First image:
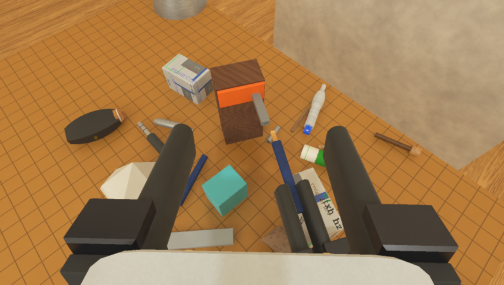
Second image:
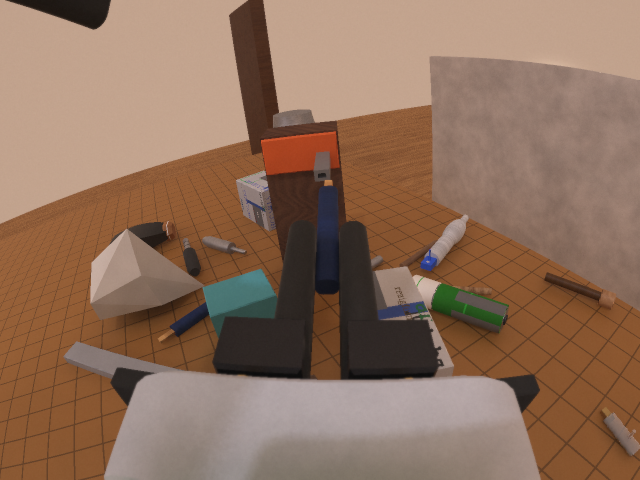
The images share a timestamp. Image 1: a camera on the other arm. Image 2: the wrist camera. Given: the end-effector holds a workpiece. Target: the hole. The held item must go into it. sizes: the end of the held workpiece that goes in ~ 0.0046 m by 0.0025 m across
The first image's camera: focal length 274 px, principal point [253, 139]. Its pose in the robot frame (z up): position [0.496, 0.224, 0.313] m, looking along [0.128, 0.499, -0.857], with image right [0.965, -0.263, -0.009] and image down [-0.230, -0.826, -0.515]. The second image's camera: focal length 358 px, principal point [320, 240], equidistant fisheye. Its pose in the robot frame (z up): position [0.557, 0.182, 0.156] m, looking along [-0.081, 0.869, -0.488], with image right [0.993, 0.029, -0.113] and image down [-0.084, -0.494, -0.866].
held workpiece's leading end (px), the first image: [272, 131]
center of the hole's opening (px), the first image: [265, 123]
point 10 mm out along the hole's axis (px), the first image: [268, 131]
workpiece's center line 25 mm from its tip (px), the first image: [280, 154]
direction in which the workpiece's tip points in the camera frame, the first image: [-0.26, -0.87, 0.42]
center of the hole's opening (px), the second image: [322, 175]
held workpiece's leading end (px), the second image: [328, 182]
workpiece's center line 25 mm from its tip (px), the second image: [328, 205]
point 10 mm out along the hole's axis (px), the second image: [321, 181]
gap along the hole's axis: 10.3 mm
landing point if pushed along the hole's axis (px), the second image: [328, 175]
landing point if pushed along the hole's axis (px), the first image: [269, 122]
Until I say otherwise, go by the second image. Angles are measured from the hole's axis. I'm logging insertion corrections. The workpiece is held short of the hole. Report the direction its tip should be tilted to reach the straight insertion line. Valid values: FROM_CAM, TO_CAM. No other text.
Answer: FROM_CAM
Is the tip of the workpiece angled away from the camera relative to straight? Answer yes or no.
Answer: no
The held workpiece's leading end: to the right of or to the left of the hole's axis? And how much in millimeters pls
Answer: 3.6 mm right
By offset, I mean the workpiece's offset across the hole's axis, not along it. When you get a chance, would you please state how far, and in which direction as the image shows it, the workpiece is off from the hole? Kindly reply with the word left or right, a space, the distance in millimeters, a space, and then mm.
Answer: right 3.6 mm
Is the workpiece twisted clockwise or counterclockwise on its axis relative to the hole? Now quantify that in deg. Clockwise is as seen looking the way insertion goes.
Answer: Hard to tell from this view: probably between 24° clockwise and 7° counterclockwise. A closer look or another angle would help.
